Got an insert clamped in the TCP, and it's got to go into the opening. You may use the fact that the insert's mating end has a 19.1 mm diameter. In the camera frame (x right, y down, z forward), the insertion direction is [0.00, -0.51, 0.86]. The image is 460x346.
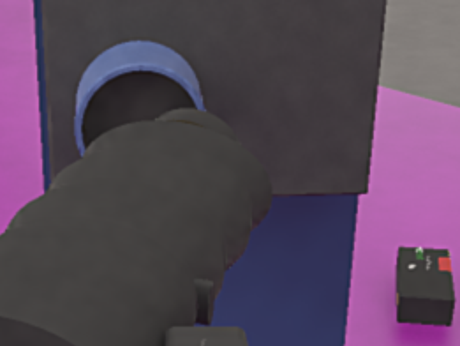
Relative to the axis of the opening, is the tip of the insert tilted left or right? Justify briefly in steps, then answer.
Tip at [192, 161]
50 mm back along its center line: [90, 285]
If it were straight, that would be at [217, 294]
The difference has a component of 125.0 px left
At about 7.42 px/mm, that's 125.0 / 7.42 = 16.8 mm
Its rear end leans asin(16.8 / 50) = 20° that way, so its tip points right
So: right
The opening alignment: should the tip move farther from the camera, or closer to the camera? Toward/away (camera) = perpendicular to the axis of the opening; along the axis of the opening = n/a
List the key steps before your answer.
Tip at [192, 161], opening at [140, 129]
Gap along the axis ≈ 15.6 mm
Pushed straight in, it lands at [186, 131]
Its miss has a component of 8.4 px farther from the camera
Scale that way ≈ 5.28 px/mm
Offset = 8.4 / 5.28 = 1.6 mm
So: closer
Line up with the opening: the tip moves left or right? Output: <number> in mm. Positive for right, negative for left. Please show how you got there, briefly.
Tip at [192, 161], opening at [140, 129]
Gap along the axis ≈ 15.6 mm
Pushed straight in, it lands at [186, 131]
Its miss has a component of 45.6 px right
Scale that way ≈ 5.49 px/mm
Offset = 45.6 / 5.49 = 8.3 mm
So: -8.3
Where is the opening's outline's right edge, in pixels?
[200, 120]
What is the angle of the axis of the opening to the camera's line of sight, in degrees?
19 deg
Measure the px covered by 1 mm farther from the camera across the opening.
5.3
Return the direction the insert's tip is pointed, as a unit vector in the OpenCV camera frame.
[0.34, -0.48, 0.80]
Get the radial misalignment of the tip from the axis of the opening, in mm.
8.5 mm
